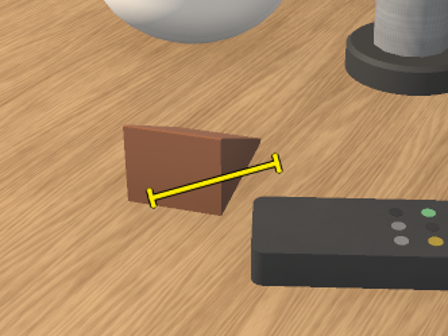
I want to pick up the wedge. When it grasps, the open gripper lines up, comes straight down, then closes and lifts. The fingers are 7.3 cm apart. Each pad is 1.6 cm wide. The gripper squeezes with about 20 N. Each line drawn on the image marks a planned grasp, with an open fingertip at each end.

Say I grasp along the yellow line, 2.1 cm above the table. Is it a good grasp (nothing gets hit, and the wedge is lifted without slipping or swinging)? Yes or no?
No
